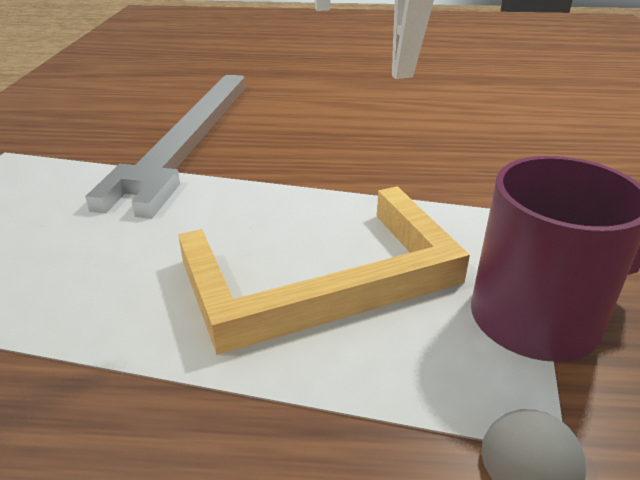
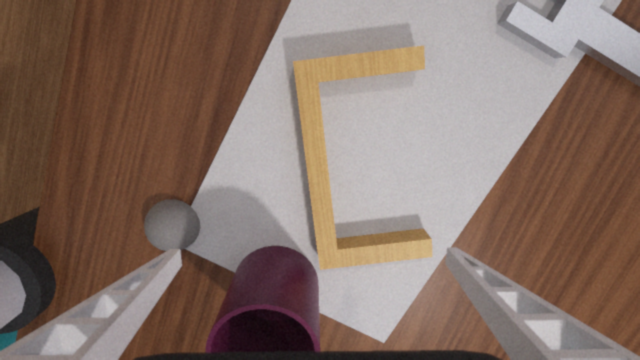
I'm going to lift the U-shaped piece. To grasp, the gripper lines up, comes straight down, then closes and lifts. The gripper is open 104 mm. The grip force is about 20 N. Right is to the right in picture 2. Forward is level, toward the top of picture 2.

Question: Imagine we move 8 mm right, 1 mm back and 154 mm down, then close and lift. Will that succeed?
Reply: Yes.

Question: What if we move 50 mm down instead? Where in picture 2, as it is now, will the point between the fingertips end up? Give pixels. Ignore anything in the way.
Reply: [314, 212]

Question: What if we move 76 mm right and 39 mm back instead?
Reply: [493, 339]
